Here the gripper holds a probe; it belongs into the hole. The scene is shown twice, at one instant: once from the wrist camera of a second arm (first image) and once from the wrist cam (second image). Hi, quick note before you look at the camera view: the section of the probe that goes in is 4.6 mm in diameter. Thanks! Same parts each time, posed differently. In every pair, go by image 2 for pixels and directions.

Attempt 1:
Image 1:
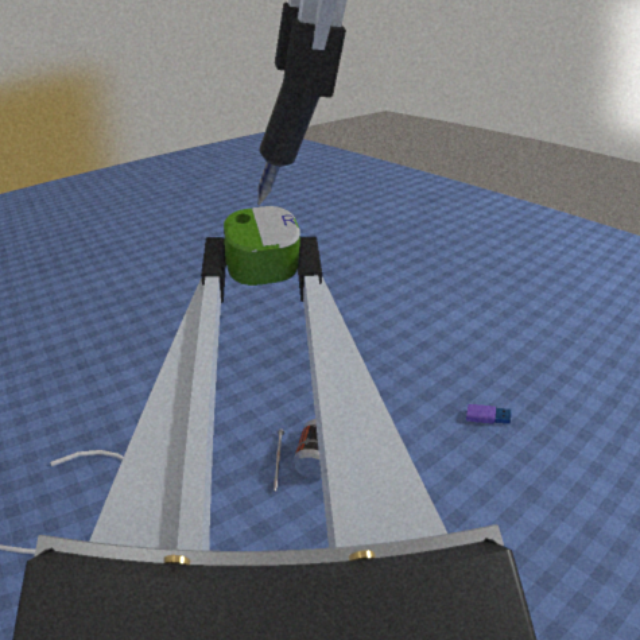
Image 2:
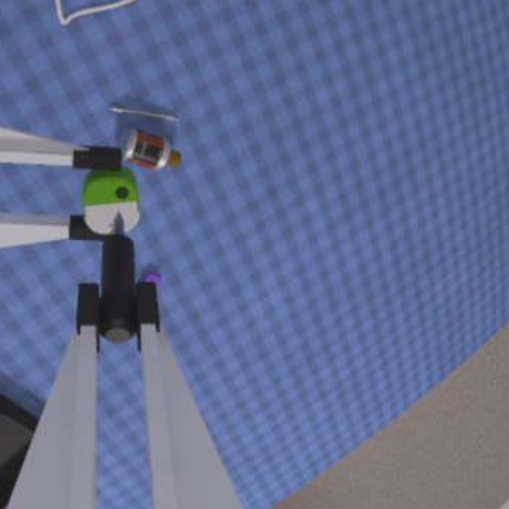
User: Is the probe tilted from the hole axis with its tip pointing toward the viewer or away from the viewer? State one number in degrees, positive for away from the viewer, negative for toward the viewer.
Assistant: -17
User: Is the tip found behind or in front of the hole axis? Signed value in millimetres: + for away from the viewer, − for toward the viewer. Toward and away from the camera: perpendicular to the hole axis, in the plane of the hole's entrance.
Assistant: 5.2

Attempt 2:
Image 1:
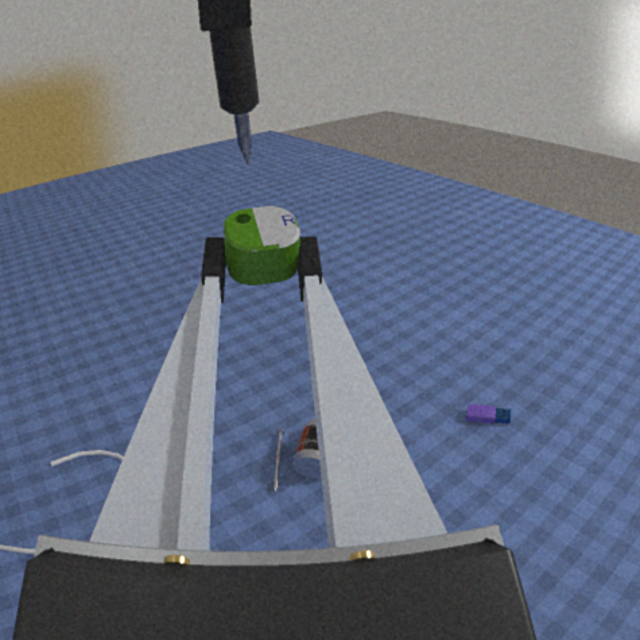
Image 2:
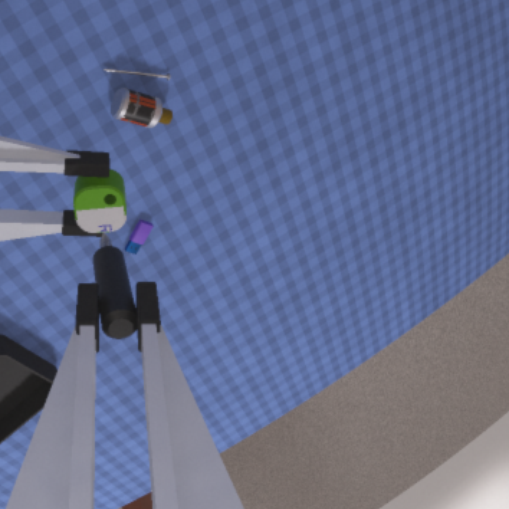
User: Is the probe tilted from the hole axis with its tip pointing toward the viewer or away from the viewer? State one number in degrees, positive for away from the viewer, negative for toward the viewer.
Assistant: 6
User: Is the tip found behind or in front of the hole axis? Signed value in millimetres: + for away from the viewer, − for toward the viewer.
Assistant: 2.0
